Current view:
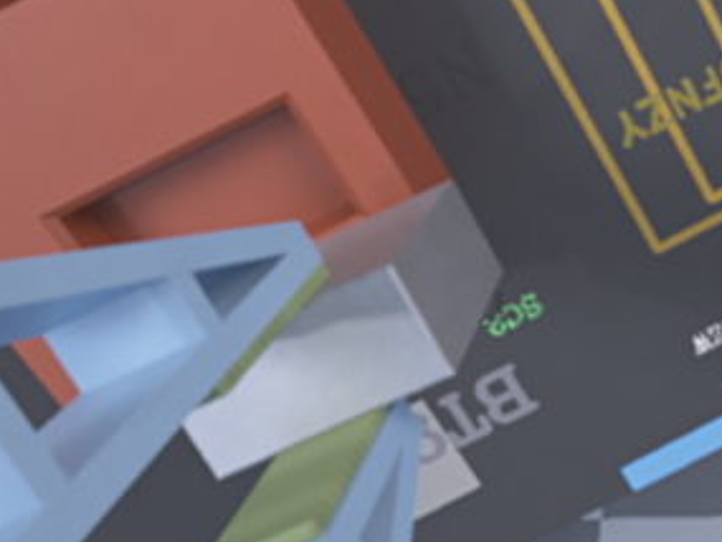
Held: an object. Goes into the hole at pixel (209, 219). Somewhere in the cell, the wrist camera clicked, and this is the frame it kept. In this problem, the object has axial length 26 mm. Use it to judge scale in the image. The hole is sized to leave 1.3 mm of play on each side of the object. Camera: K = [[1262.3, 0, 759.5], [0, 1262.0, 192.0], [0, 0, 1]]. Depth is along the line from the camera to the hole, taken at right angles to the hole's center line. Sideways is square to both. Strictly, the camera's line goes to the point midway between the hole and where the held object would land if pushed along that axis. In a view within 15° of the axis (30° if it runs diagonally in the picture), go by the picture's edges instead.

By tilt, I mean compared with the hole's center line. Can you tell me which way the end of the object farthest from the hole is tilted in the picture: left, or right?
Left
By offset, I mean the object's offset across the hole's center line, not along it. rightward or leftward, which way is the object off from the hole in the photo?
rightward
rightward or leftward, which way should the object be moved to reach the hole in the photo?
leftward
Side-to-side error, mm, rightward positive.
17 mm
